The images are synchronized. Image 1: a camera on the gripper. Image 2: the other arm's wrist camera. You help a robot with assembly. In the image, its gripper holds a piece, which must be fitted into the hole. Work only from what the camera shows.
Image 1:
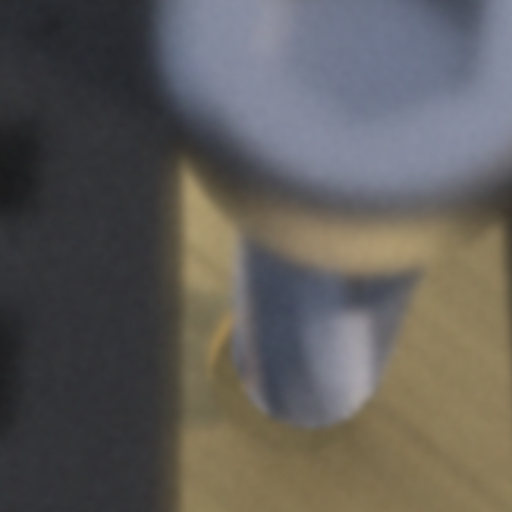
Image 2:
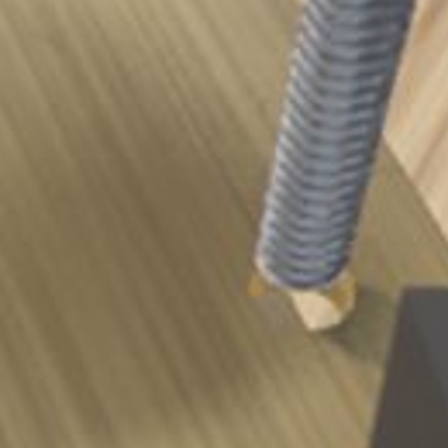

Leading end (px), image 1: (309, 353)
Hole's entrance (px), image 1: (295, 367)
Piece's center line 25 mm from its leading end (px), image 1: (330, 246)
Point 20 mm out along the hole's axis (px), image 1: (307, 292)
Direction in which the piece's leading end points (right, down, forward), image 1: [0.00, 0.23, 0.97]
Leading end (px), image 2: (300, 261)
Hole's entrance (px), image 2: (302, 287)
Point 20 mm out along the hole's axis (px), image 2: (342, 119)
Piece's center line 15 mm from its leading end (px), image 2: (330, 134)
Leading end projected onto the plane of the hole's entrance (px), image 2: (295, 286)
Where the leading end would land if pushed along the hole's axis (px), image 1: (307, 364)
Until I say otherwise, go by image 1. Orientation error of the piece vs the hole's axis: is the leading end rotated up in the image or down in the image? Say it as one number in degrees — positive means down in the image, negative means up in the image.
0.2
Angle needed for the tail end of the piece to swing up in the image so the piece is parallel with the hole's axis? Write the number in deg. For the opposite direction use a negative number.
-0.2
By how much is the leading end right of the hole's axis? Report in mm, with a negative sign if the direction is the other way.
1
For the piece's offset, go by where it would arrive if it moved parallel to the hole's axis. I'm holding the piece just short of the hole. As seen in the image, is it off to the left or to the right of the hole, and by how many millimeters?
To the right, 1 mm
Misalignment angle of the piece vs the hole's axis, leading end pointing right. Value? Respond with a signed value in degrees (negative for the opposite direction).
-0.1
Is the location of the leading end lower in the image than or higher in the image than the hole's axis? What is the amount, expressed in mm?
0 mm
